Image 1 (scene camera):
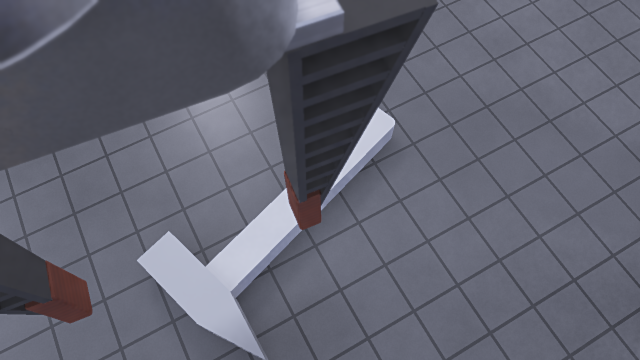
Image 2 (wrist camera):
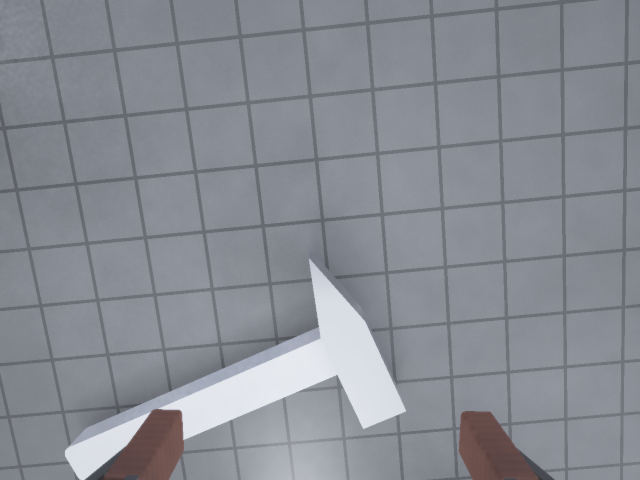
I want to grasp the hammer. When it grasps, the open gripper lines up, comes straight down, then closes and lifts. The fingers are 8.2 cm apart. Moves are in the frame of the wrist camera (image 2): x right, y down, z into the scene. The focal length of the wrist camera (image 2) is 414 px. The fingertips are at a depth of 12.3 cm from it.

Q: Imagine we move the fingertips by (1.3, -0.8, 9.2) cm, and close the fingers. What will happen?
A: It's held firmly, and lifts cleanly.
